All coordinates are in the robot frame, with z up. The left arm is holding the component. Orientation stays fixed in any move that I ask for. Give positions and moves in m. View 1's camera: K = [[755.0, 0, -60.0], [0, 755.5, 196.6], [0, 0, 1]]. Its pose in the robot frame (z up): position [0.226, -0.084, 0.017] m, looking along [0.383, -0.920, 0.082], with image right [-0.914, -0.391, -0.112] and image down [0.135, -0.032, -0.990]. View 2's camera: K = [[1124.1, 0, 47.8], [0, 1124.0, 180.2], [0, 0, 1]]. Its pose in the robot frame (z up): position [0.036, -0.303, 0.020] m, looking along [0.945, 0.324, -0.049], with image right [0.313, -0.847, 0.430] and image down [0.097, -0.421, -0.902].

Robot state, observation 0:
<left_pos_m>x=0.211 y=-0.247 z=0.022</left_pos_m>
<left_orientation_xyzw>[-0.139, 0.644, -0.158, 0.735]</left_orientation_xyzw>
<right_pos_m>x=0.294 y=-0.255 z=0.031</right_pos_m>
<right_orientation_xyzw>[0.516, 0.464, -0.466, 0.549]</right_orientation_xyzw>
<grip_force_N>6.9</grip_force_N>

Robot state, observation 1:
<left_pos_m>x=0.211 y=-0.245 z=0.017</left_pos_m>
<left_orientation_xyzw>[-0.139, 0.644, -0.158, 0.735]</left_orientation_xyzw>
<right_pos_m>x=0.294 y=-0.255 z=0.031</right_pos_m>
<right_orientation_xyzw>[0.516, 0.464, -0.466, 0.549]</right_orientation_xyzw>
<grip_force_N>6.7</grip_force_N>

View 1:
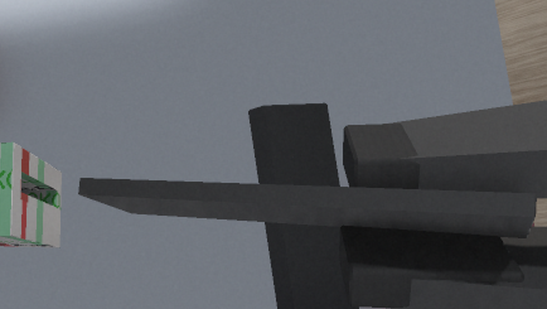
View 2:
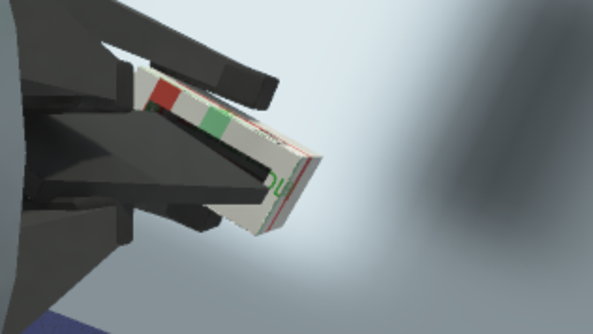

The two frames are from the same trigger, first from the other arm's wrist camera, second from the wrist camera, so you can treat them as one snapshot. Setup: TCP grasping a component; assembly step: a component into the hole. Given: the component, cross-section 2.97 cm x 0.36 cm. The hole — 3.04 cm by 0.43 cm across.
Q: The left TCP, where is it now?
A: x=0.211 y=-0.245 z=0.017
